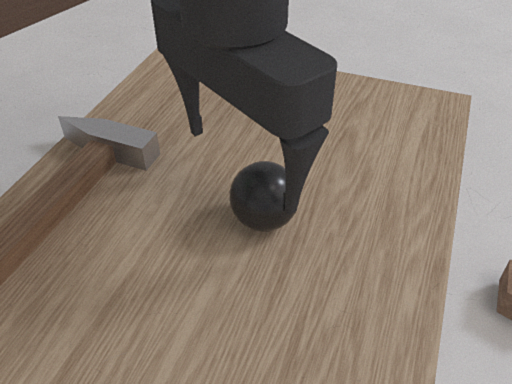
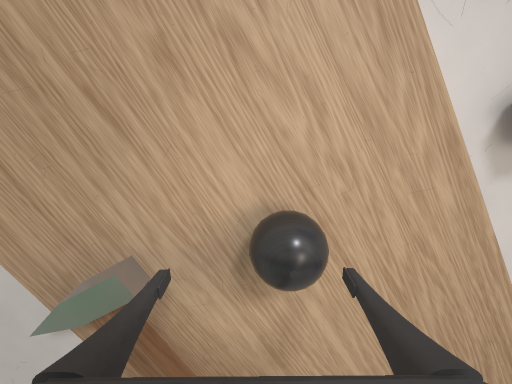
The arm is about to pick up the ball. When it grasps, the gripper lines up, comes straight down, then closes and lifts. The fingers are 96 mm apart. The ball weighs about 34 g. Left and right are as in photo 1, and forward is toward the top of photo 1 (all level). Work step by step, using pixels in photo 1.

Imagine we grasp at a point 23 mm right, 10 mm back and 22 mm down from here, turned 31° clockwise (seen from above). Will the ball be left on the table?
Open fingertips: [264, 158] and [285, 256]
Their height above the table: 16 mm
Way in: clear.
The fingers overlap it by 31 mm from their tips.
Width at the pads: 46 mm
Once gripped, the pads press on it about 10° from head-on.
Weight: about 34 g
Center of mass: [264, 196], 7 mm horizontally from the middle of where it's gripped
The pads can hold that.
Answer: No.
